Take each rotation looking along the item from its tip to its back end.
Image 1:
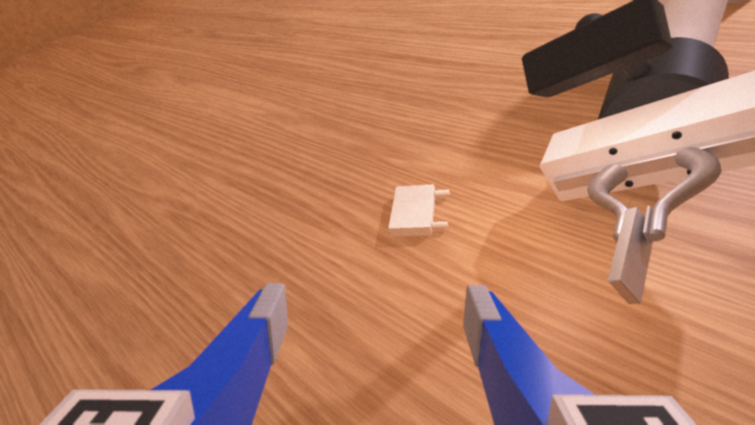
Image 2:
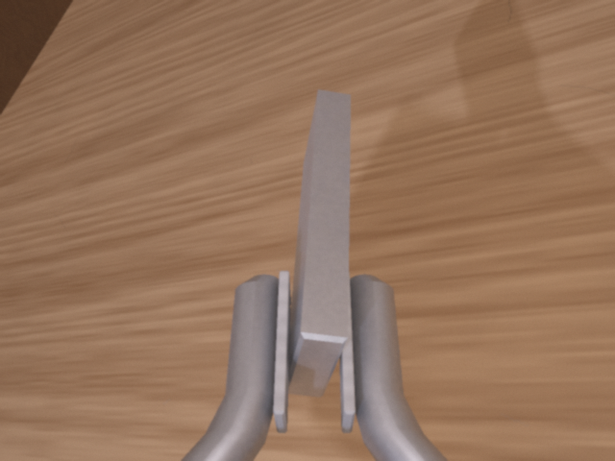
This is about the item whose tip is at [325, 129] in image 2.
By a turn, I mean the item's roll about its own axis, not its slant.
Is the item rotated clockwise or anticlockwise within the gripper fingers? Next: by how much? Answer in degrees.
9.0 degrees anticlockwise
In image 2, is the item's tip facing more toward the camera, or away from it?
away
